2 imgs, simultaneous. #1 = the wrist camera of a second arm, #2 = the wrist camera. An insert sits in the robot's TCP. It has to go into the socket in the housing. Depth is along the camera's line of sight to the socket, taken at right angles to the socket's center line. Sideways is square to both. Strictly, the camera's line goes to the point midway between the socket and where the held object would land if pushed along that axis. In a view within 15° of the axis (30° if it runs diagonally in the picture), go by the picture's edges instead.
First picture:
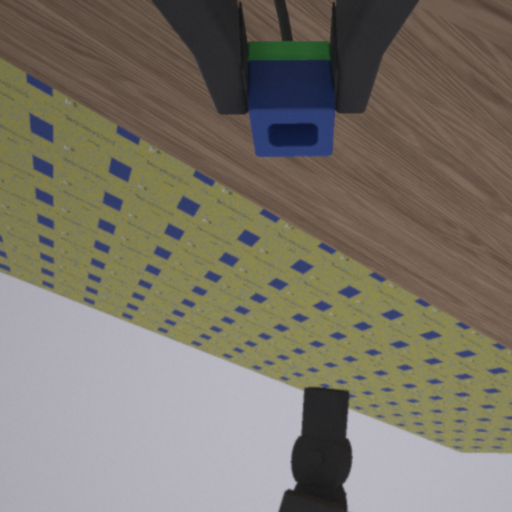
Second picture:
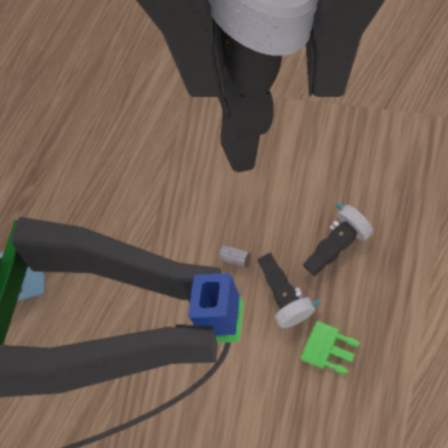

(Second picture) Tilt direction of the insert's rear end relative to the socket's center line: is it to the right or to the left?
Right

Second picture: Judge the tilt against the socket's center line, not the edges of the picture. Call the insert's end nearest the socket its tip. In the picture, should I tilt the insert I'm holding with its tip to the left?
No

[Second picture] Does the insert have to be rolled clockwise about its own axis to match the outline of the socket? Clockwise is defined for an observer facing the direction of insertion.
Yes

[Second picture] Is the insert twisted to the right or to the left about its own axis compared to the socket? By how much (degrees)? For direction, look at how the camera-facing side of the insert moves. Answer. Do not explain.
26° right

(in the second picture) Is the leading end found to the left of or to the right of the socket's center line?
Right

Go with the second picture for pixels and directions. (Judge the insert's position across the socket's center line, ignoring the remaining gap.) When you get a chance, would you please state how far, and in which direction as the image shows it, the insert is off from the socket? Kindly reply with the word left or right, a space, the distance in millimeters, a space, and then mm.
right 30.5 mm

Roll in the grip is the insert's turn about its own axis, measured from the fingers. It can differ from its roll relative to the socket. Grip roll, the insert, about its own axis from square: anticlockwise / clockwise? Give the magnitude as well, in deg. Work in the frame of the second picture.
20° anticlockwise

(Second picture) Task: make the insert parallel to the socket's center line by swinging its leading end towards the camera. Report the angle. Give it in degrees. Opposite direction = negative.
14

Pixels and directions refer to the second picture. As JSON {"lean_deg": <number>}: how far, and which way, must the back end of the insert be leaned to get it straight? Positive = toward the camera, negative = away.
{"lean_deg": -14}
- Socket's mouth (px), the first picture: (293, 135)
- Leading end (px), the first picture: (326, 389)
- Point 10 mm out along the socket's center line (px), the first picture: (294, 165)
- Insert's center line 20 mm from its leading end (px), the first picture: (322, 450)
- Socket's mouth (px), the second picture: (209, 294)
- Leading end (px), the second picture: (237, 154)
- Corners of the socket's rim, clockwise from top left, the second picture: (202, 281), (220, 281), (217, 307), (198, 308)
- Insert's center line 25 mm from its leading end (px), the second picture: (245, 92)
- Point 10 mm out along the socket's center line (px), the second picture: (202, 281)
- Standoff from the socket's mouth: 67.8 mm
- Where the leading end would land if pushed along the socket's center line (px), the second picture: (276, 279)
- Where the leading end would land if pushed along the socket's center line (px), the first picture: (316, 201)

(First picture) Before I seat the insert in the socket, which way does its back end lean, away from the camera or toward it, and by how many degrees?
Away from the camera, by 20 degrees.

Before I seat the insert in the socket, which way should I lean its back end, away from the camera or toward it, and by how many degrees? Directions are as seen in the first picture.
Toward the camera, by 20 degrees.
